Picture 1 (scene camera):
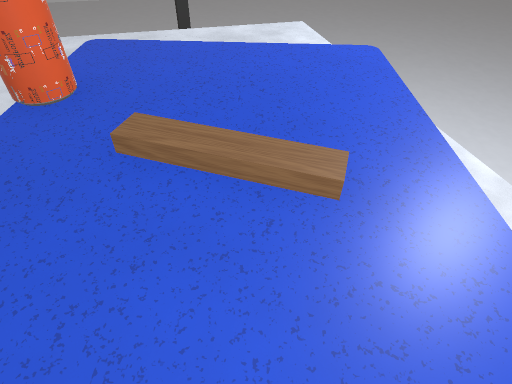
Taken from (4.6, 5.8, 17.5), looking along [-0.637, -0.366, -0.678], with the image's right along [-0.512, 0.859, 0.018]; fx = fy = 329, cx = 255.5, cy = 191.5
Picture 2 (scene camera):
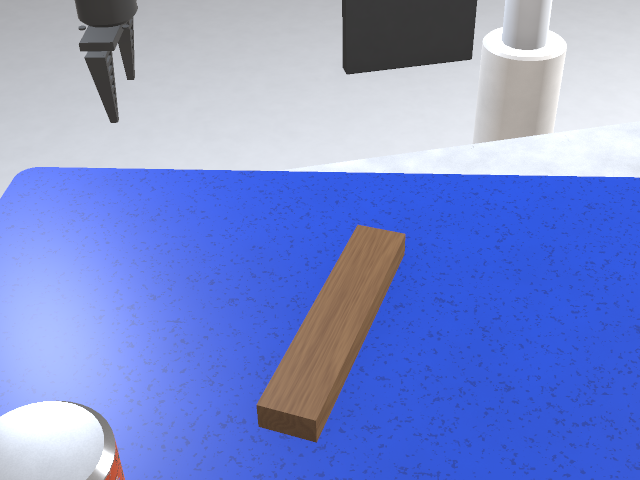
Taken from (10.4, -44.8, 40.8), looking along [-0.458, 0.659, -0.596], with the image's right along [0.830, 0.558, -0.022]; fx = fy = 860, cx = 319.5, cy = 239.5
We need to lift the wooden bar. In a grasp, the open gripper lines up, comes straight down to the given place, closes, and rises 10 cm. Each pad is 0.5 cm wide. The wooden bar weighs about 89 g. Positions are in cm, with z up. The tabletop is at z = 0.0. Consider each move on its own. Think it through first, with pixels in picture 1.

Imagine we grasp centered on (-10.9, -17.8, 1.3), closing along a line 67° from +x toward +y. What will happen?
Open fingertips: (104, 116) and (127, 147)
Their height above the table: 1.3 cm
Way in: clear.
The fingers overlap it by 0.7 cm from their tips.
They only catch its edge, so the first finger pushes it aside.
Answer: A finger catches its edge, and pushes it aside.

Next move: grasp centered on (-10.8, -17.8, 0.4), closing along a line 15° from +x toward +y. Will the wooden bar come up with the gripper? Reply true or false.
Open fingertips: (95, 159) and (134, 122)
Their height above the table: 0.4 cm
Way in: clear.
Between the pads: nothing. They close 0.4 cm to the side of it.
Answer: false

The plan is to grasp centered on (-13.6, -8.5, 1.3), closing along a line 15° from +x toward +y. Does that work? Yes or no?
Open fingertips: (203, 170) and (229, 129)
Their height above the table: 1.3 cm
Way in: clear.
The fingers overlap it by 0.7 cm from their tips.
Width at the pads: 3.8 cm
Once gripped, the pads press on it head-on.
Weight: about 89 g
Center of mass: (227, 152), 0.8 cm horizontally from the middle of where it's gripped
The pads can hold that.
Answer: Yes

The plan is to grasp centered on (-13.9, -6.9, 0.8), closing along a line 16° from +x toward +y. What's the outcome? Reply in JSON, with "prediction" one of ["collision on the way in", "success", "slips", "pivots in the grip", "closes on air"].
Open fingertips: (223, 180) and (245, 137)
Their height above the table: 0.8 cm
Way in: clear.
The fingers overlap it by 1.2 cm from their tips.
Width at the pads: 3.8 cm
Once gripped, the pads press on it head-on.
Weight: about 89 g
Center of mass: (227, 152), 0.8 cm horizontally from the middle of where it's gripped
The pads can hold that.
Answer: {"prediction": "success"}
